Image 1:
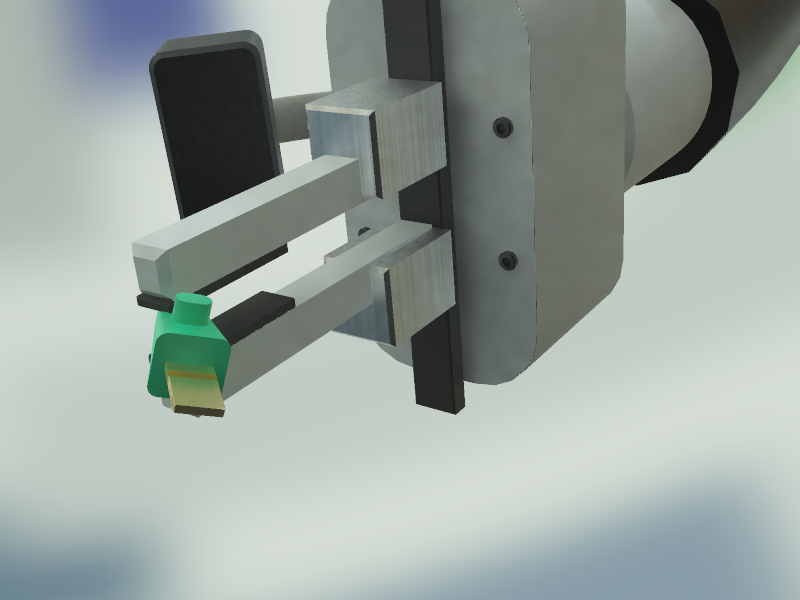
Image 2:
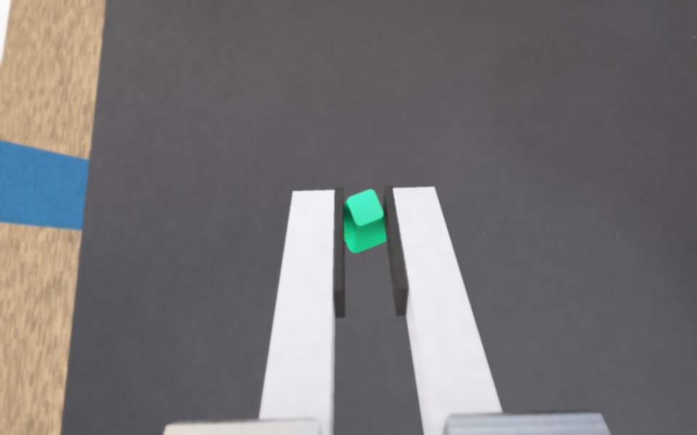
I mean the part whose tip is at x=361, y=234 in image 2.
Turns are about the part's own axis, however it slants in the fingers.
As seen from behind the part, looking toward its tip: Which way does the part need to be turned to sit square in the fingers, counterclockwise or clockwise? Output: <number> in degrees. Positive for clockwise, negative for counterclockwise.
20
